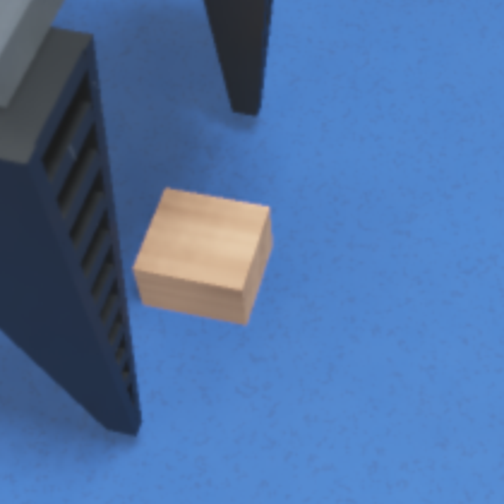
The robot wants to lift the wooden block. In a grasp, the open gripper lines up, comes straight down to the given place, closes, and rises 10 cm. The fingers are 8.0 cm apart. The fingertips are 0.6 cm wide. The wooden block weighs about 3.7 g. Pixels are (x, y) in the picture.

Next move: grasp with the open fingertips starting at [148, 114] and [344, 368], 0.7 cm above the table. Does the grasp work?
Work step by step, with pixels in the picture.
Way in: clear.
The fingers overlap it by 0.6 cm from their tips.
They meet a corner or a slope.
That's too steep for friction to hold.
Answer: No
